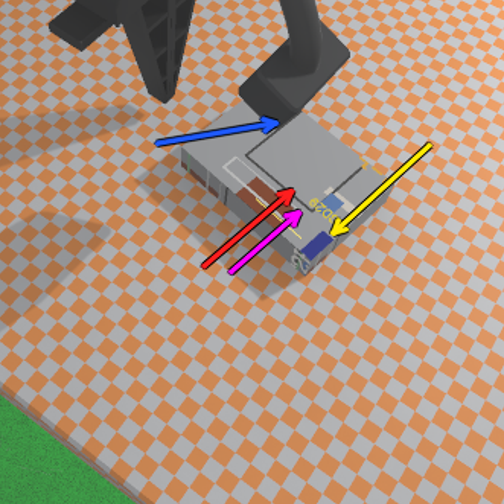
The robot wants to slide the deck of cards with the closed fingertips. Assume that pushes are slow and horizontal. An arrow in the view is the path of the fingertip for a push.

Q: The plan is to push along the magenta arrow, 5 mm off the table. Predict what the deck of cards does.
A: It slides, and turns counterclockwise by about 20° (seen from above).
